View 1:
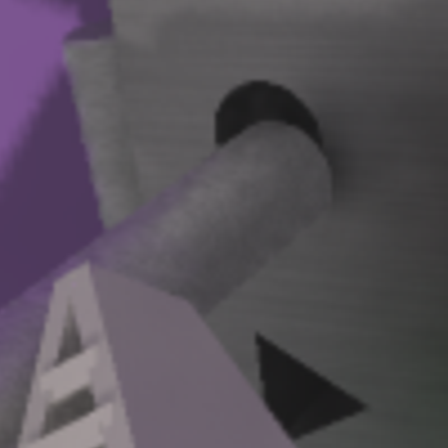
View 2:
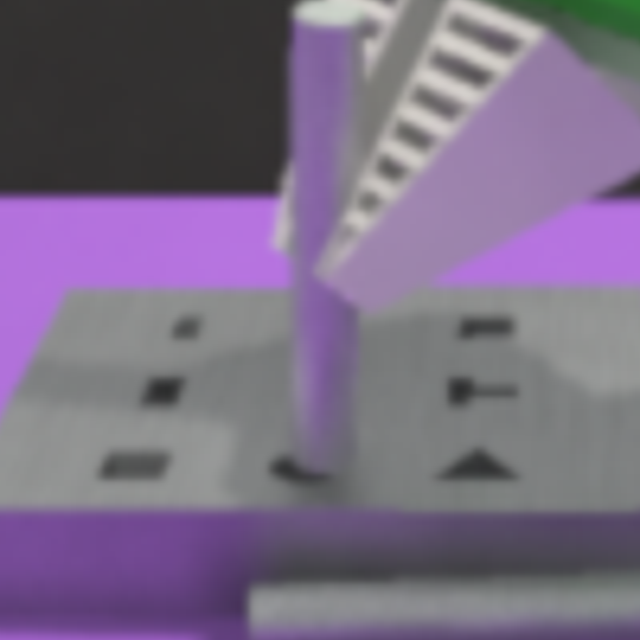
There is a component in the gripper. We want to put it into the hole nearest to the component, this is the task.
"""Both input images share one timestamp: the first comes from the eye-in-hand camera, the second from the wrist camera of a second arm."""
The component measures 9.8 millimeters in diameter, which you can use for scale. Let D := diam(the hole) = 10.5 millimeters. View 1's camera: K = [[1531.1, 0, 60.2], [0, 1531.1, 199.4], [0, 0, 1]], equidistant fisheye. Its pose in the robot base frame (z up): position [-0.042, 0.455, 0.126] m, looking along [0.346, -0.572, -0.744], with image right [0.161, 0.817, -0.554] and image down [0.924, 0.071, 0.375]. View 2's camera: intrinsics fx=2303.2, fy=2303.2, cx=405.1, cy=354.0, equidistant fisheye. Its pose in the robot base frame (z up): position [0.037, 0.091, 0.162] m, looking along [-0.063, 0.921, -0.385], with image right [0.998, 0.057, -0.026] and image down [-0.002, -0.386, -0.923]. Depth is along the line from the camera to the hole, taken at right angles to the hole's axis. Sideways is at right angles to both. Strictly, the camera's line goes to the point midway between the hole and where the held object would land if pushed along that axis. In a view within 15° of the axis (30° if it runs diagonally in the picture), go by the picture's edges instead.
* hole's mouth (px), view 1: (267, 138)
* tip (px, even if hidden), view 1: (285, 171)
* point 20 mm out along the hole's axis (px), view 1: (149, 229)
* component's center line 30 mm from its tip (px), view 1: (72, 341)
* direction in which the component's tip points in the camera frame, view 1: [0.61, -0.42, 0.67]
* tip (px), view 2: (323, 458)
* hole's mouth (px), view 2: (304, 467)
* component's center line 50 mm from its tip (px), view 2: (327, 144)
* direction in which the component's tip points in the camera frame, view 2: [-0.03, 0.88, 0.47]
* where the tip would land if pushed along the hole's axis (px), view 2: (323, 462)
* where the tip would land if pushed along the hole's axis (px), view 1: (288, 169)

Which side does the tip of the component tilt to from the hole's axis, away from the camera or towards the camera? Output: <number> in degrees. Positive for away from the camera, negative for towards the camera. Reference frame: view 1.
-6

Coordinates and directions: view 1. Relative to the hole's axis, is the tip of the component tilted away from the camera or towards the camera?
towards

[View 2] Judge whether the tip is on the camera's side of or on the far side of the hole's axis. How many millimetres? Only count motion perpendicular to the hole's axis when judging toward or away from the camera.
far side, 1 mm

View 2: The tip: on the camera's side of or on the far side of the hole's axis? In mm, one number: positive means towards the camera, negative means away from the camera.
-1
